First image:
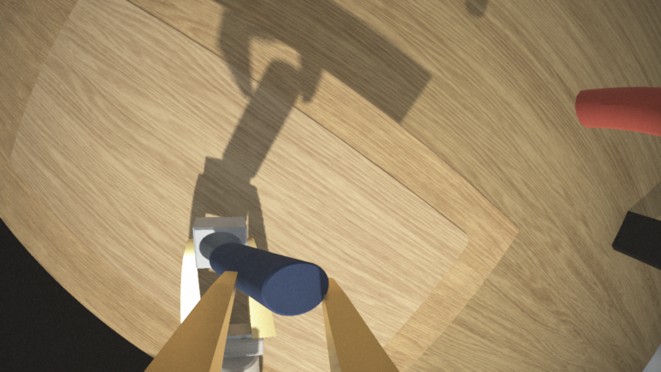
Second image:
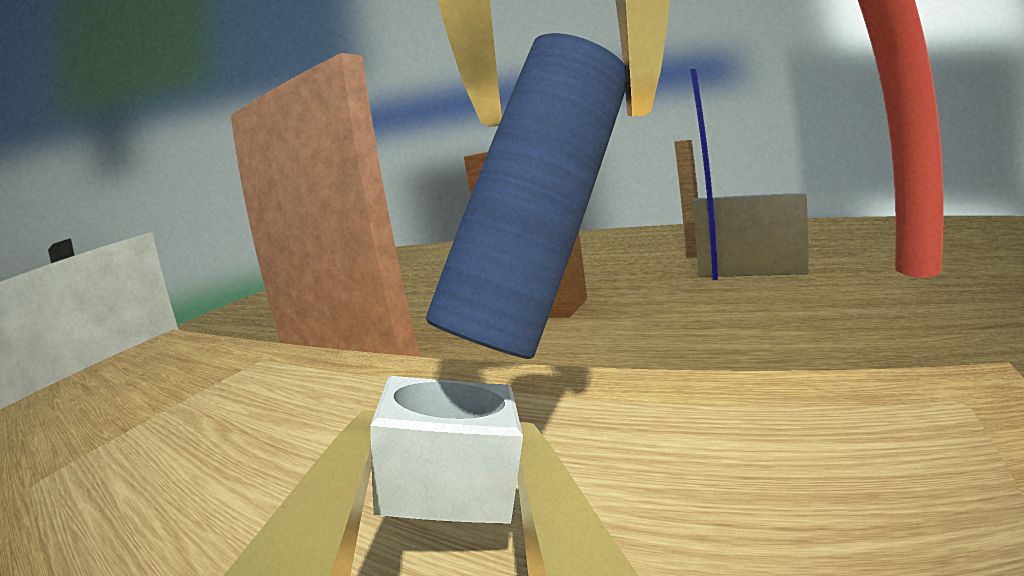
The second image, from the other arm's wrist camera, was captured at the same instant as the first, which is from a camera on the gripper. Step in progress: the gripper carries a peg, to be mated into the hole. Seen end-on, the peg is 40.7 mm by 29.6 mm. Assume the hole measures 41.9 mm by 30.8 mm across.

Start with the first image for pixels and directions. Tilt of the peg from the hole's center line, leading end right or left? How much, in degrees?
Left, 15°

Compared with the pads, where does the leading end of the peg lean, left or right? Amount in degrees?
Left, 26°

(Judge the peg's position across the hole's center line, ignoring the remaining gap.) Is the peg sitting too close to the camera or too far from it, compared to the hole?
Too far

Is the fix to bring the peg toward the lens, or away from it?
Toward the lens, 3 mm.

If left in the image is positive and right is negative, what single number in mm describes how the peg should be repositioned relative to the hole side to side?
+9 mm

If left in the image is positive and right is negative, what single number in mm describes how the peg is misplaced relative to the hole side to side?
-9 mm

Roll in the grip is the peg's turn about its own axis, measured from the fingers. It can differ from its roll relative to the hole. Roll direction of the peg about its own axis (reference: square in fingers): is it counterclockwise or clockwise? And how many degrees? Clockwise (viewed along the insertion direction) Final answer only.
Counterclockwise, 6°

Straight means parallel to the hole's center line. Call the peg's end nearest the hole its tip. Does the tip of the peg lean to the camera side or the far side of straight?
It leans to the far side, by 12°.

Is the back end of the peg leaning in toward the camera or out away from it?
toward
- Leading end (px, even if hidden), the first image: [231, 259]
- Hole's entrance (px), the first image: [220, 247]
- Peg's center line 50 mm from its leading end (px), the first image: [251, 269]
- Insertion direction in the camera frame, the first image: [-0.35, -0.14, 0.93]
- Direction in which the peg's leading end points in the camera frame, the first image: [-0.58, 0.08, 0.81]
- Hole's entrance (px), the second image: [449, 399]
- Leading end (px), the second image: [478, 340]
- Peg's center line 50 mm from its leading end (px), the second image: [526, 208]
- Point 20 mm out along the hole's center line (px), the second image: [452, 349]
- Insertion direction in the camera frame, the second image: [-0.11, 0.97, 0.20]
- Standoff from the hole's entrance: 25 mm
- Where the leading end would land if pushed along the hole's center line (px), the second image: [473, 403]
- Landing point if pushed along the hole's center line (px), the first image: [230, 249]

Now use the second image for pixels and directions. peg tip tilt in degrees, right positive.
-15
